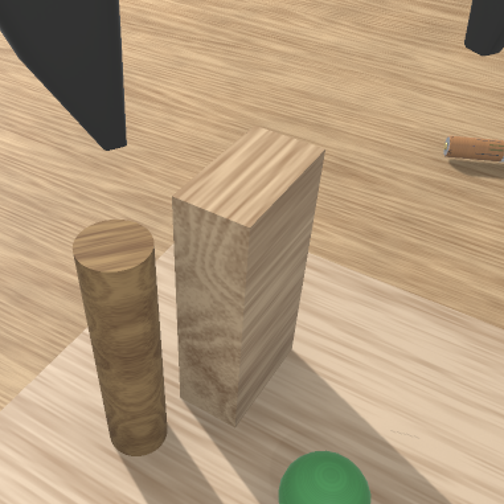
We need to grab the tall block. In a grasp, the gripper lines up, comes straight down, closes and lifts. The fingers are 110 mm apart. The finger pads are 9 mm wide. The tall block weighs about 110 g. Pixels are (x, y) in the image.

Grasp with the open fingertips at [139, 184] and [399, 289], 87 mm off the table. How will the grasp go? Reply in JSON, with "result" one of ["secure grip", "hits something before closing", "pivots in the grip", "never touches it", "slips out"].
{"result": "secure grip"}
